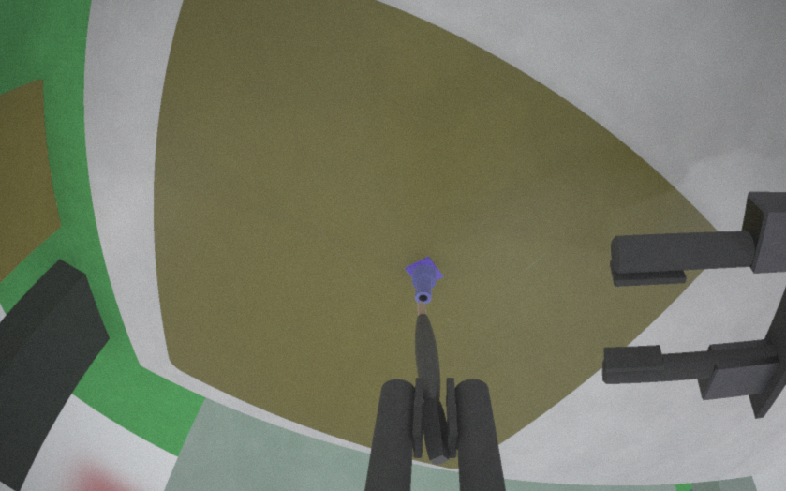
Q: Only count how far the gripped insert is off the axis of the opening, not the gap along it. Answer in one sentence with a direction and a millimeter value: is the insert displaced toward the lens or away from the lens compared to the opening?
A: It is displaced 5 mm toward the lens.
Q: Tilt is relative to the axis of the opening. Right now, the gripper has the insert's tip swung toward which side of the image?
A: Left
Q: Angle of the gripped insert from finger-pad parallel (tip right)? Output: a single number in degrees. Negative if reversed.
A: -5
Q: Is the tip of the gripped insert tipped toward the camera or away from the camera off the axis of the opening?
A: away
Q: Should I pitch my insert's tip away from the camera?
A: No.
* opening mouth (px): [423, 298]
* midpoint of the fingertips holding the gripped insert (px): [434, 389]
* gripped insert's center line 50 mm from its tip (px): [430, 387]
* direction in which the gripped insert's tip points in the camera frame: [-0.09, -0.50, 0.86]
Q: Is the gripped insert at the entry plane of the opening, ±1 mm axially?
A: no
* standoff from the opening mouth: 9 mm
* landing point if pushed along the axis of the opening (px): [421, 290]
